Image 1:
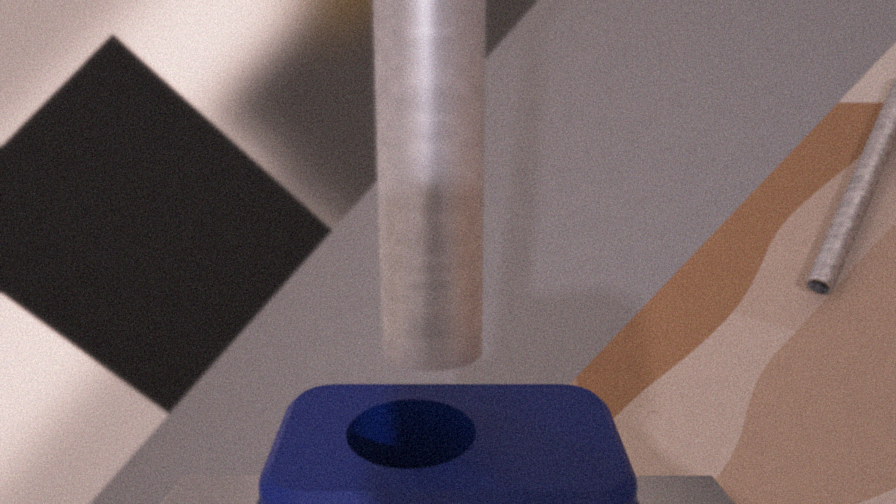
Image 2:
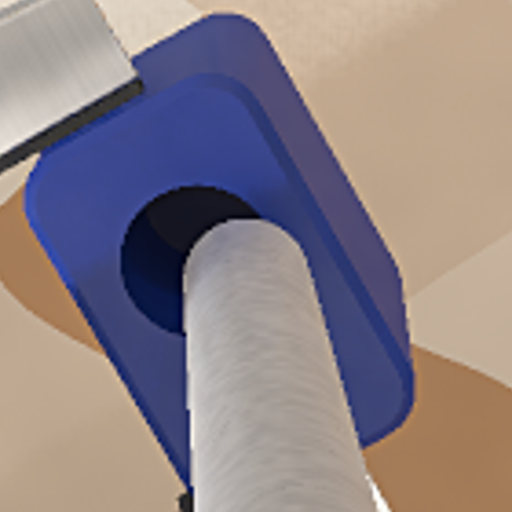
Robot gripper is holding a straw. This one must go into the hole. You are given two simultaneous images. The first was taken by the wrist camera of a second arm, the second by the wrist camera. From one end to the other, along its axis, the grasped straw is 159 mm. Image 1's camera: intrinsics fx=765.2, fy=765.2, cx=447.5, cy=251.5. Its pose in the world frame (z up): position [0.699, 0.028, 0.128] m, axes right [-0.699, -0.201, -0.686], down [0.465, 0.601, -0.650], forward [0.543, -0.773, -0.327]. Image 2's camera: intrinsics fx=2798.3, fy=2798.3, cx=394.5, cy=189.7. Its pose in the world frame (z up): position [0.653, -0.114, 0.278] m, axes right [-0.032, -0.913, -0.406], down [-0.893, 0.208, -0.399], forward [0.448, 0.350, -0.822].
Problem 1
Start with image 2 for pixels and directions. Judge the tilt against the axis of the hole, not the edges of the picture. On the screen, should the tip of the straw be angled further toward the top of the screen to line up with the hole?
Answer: Yes

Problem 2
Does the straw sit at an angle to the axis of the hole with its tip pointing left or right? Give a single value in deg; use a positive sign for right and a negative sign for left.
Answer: -3

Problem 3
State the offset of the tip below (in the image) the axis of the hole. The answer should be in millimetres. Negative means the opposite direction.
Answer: 0.0
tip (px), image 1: (432, 350)
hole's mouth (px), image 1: (411, 431)
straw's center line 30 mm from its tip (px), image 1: (429, 37)
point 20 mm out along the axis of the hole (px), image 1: (407, 236)
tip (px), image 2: (246, 280)
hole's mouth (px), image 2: (198, 261)
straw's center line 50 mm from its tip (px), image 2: (272, 435)
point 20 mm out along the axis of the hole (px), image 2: (186, 319)
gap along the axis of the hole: 7.0 mm
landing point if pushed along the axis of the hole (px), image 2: (248, 261)
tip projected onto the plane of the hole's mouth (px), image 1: (432, 412)

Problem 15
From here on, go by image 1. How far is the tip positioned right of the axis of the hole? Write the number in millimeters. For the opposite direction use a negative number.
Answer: 2.2

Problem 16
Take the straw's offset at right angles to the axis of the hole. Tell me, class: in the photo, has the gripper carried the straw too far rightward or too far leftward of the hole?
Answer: It has carried it too far rightward.
